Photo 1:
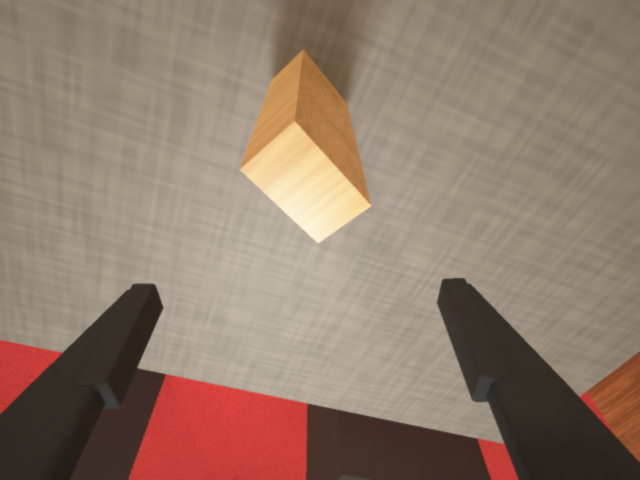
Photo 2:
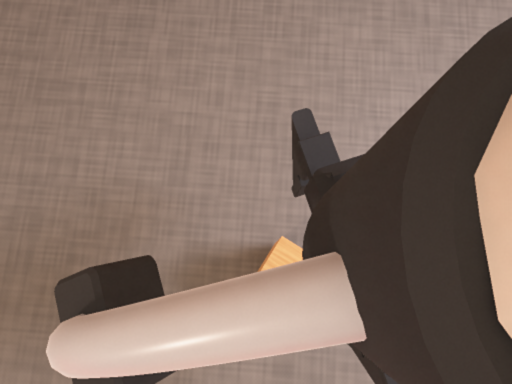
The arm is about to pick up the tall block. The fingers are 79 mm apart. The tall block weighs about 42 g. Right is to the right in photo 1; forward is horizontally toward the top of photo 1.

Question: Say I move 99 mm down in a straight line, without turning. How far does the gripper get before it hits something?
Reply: About 83 mm
